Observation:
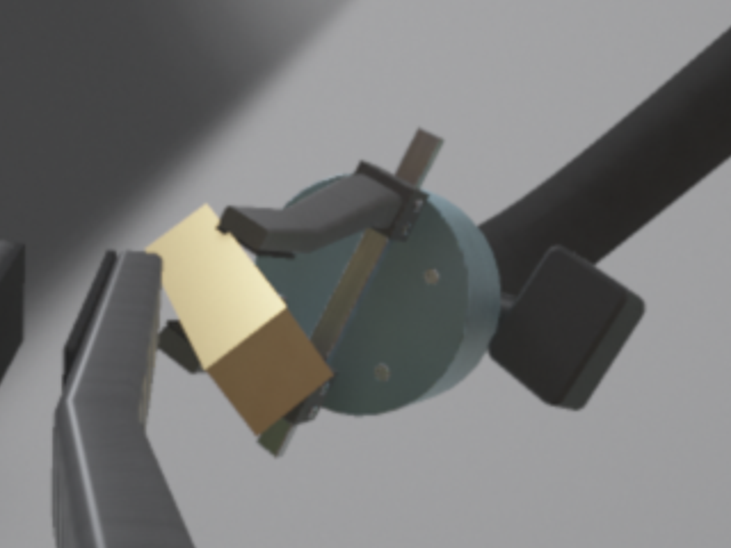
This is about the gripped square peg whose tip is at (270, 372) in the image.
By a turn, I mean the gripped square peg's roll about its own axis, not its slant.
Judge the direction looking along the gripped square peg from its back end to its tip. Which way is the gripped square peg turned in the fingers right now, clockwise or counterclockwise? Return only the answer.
Counterclockwise
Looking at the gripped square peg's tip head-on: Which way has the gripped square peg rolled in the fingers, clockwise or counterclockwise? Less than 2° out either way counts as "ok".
Clockwise
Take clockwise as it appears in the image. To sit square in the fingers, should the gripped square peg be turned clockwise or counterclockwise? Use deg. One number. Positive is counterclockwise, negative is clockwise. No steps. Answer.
28.7
